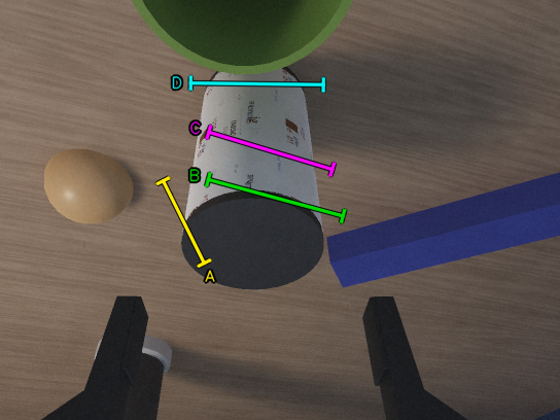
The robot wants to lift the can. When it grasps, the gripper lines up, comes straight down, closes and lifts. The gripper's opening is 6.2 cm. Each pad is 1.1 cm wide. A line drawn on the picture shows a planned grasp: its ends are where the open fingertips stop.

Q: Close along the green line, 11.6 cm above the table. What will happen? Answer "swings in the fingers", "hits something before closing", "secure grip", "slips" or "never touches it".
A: slips
